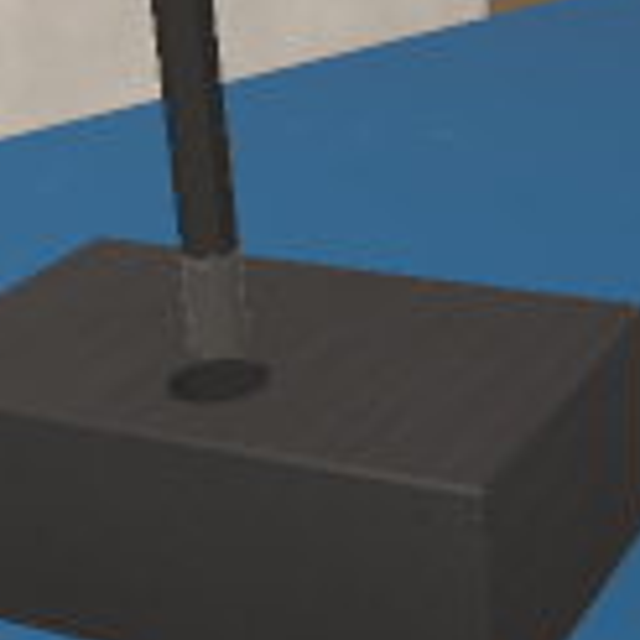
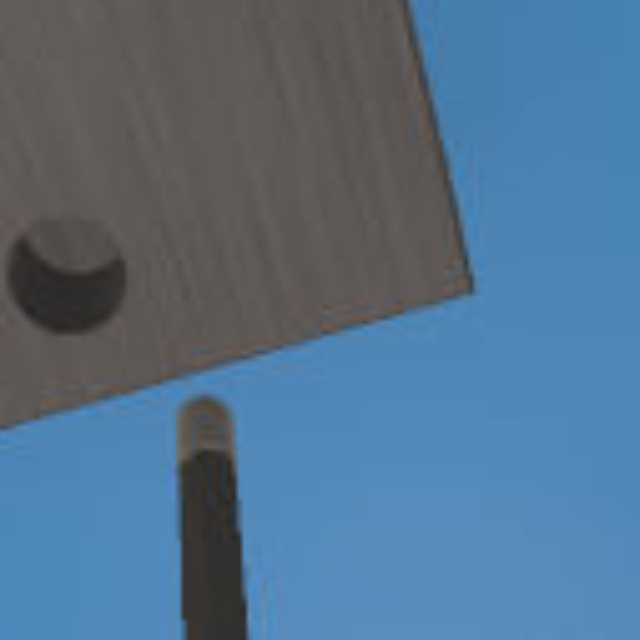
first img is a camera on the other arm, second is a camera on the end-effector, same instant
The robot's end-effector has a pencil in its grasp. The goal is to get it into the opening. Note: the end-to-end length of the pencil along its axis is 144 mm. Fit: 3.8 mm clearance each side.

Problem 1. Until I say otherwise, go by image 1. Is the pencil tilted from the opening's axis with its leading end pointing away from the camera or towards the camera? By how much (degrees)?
3 deg away

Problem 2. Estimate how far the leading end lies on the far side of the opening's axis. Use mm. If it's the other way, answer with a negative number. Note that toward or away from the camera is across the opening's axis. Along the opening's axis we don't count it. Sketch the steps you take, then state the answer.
Image 1: leading end at (220, 350), opening at (219, 379)
Image 2: leading end at (204, 419), opening at (66, 277)
Let g be the gap along the axis, d the offset away from image 1's camera, and s the offset to the right in image 1
s ≈ 0.7 mm
In image 1 it looks 3.7 mm out along the axis: 0.91 g + 0.41 d = 3.7
In image 2 it looks 20.0 mm across the axis (right is positive): -0.9 d + 0.44 s = 20.0
Solving: g = 13.9 mm, d = -21.9 mm
Answer: -21.9

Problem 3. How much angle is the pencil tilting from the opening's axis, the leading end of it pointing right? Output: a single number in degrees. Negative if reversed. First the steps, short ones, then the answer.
Leading end at (220, 350)
30 mm back along its center line: (196, 132)
If it were straight, that would be at (195, 129)
The difference has a component of 0.7 px right
At about 8.22 px/mm, that's 0.7 / 8.22 = 0.1 mm
Its back end leans asin(0.1 / 30) = 0° that way
Answer: 0

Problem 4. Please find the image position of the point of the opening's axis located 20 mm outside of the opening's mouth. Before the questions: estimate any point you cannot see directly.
(204, 250)

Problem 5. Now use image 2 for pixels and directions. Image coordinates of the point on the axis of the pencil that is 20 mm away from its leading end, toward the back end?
(208, 495)

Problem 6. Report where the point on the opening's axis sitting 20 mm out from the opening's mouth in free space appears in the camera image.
(56, 340)

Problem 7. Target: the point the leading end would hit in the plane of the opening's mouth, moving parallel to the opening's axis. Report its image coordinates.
(205, 373)

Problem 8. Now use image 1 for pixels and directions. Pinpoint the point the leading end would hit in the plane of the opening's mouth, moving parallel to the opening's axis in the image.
(232, 446)
